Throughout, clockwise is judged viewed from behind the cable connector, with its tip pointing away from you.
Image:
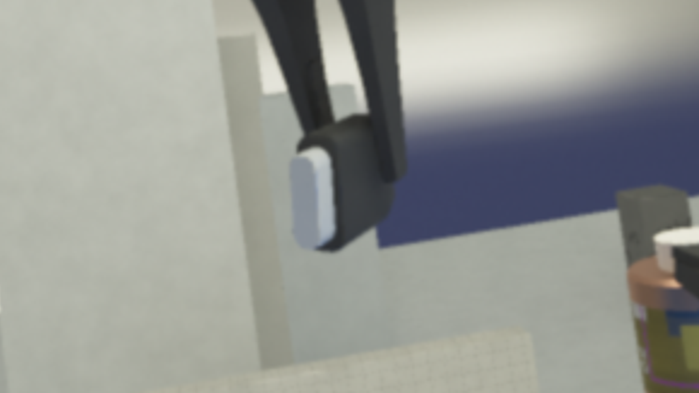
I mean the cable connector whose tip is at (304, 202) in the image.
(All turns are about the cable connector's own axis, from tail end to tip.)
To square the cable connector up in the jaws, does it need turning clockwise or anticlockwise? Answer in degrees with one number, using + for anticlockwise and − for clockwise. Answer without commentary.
-7
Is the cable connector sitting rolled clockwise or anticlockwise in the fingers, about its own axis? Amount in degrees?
anticlockwise, 7°
